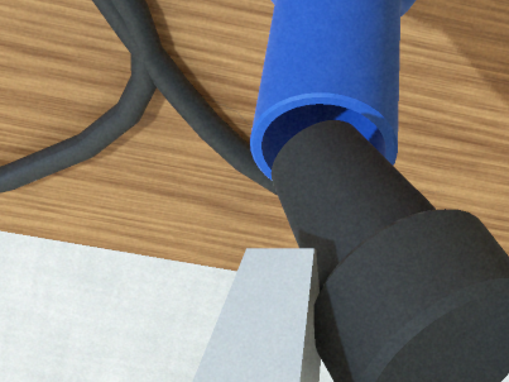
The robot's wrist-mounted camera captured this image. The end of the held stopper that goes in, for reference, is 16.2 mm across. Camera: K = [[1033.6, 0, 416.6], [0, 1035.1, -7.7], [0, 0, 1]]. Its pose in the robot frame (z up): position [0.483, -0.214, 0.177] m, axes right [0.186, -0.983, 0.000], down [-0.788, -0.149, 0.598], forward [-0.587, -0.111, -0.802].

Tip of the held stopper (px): x=316, y=159
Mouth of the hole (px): x=323, y=149
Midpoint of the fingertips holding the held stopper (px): x=423, y=288
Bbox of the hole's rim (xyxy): [261, 104, 385, 192]
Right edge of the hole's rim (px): x=385, y=155
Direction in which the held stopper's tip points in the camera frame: [-0.50, -0.54, 0.68]
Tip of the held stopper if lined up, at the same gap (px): x=319, y=193
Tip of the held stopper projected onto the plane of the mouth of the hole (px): x=321, y=115
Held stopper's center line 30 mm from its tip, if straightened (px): x=293, y=374

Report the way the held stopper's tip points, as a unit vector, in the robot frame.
[-0.06, 0.50, -0.87]

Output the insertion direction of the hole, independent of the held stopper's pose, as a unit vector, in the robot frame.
[0.00, 0.00, -1.00]

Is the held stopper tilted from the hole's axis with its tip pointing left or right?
Left

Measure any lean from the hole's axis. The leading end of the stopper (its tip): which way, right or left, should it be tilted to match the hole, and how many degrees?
Right, 30.0°

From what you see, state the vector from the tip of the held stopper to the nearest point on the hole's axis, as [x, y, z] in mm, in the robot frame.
[-6.2, -1.2, 0.0]

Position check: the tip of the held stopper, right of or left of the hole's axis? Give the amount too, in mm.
Left, 0.8 mm

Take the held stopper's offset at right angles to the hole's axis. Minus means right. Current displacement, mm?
0.8 mm

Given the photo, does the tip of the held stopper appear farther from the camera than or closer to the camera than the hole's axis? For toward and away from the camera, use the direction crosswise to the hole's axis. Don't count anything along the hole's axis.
Closer

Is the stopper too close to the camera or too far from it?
Too close
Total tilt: 30.1°
